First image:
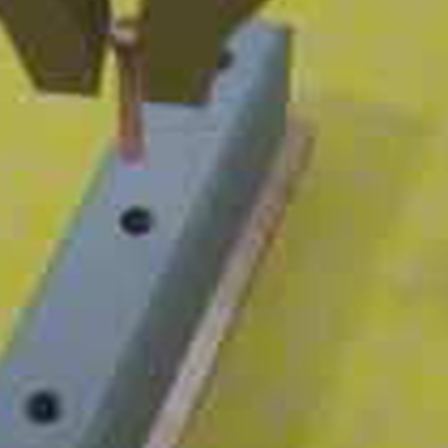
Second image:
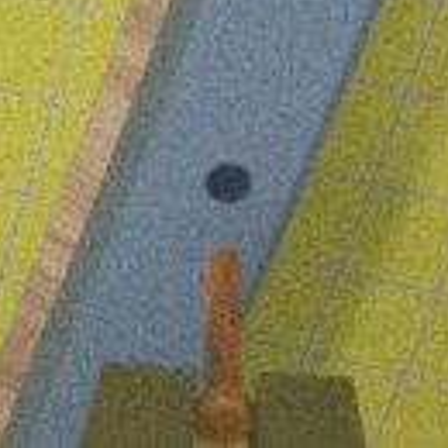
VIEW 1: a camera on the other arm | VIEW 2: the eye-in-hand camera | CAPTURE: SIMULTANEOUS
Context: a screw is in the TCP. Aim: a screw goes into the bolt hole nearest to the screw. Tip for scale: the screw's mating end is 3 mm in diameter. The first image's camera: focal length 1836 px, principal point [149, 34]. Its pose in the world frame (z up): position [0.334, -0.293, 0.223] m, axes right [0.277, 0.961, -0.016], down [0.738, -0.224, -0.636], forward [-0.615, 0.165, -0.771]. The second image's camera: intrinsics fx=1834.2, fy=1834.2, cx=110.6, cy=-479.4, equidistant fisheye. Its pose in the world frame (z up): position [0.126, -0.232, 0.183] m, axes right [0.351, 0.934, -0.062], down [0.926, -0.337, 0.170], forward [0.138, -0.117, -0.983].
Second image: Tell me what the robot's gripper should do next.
It's lined up and straight, so guide it straight in.
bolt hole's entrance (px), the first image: [136, 220]
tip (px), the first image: [131, 154]
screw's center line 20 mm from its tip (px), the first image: [128, 49]
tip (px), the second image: [224, 259]
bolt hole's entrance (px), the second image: [228, 183]
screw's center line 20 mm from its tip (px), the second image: [223, 396]
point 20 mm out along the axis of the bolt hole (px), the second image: [227, 300]
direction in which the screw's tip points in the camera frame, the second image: [0.06, -0.18, 0.98]
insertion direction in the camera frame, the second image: [0.06, -0.17, 0.98]
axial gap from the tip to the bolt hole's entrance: 13.9 mm
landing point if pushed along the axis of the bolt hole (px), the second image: [225, 181]
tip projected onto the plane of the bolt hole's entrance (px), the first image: [134, 219]
